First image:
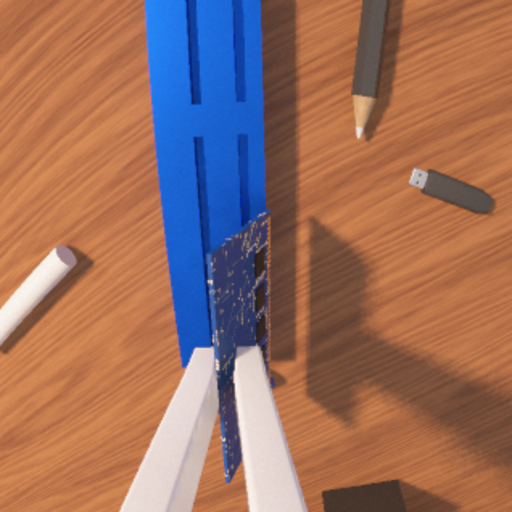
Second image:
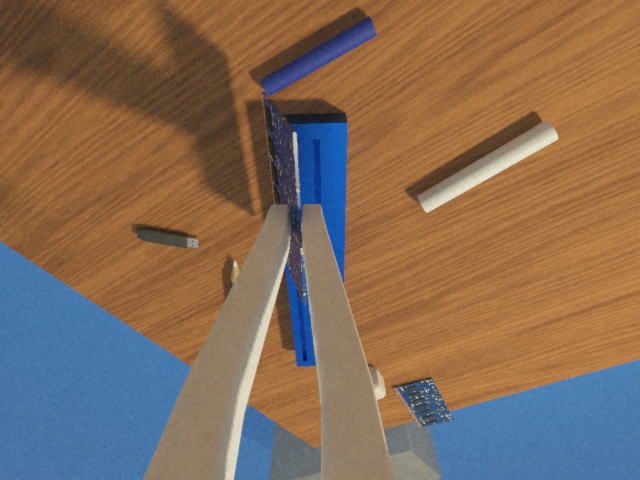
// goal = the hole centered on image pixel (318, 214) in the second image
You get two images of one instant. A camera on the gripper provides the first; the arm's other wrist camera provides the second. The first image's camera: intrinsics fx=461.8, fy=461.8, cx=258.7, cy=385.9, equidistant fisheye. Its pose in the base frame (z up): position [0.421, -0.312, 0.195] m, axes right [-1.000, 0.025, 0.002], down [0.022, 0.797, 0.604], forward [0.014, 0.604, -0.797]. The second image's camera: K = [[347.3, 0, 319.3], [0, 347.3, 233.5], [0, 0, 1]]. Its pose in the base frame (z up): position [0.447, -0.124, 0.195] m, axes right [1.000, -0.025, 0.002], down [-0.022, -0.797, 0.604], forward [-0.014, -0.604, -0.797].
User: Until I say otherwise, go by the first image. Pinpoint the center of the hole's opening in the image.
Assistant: [206, 253]
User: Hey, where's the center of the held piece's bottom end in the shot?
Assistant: [269, 318]
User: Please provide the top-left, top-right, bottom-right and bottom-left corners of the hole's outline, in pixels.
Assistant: [194, 139], [203, 138], [219, 350], [211, 350]
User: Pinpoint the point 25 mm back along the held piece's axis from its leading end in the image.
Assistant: [248, 347]
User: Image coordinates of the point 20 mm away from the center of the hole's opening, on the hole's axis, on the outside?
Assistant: [201, 272]
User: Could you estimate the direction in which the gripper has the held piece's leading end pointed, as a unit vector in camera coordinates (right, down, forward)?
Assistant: [0.33, -0.56, 0.76]
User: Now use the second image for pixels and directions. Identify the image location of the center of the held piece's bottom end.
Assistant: [272, 180]
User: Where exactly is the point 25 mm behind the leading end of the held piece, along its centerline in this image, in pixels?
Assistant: [284, 202]
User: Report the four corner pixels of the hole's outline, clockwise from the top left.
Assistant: [313, 140], [319, 140], [322, 270], [318, 270]
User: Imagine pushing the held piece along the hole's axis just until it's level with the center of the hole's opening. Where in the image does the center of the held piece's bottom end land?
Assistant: [273, 174]
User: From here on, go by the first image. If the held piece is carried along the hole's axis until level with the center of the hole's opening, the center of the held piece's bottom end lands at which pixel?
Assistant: [268, 311]
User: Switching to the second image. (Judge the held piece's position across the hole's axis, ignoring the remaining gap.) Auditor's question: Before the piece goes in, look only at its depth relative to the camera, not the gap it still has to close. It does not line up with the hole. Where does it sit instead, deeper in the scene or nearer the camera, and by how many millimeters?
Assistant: Nearer the camera, 23.9 mm
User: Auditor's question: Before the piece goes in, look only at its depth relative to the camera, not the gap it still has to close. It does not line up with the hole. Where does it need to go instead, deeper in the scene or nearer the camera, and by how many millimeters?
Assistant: Deeper in the scene, 23.9 mm
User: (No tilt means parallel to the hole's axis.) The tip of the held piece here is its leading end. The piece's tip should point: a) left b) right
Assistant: b
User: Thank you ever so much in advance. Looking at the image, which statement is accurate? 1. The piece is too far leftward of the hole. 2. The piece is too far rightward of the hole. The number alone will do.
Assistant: 1
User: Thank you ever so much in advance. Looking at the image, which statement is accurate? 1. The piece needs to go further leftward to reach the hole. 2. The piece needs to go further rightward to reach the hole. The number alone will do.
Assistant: 2
